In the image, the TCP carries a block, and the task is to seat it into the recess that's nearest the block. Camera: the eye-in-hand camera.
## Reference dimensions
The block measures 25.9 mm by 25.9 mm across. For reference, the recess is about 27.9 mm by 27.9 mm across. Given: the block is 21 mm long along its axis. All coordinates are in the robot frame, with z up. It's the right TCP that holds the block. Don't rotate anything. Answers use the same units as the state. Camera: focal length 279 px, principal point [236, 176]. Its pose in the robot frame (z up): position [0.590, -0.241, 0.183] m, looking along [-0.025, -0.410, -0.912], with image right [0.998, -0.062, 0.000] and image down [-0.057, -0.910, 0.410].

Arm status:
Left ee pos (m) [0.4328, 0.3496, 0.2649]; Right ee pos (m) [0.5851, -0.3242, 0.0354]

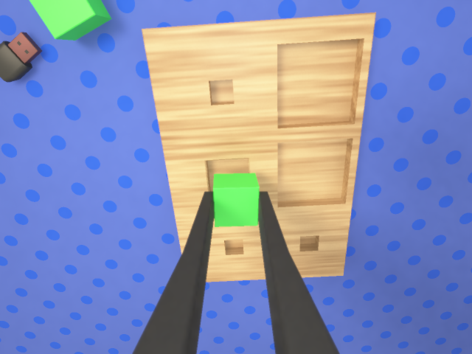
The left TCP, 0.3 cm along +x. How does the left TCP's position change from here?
[0.0030, 0.0000, 0.0000]
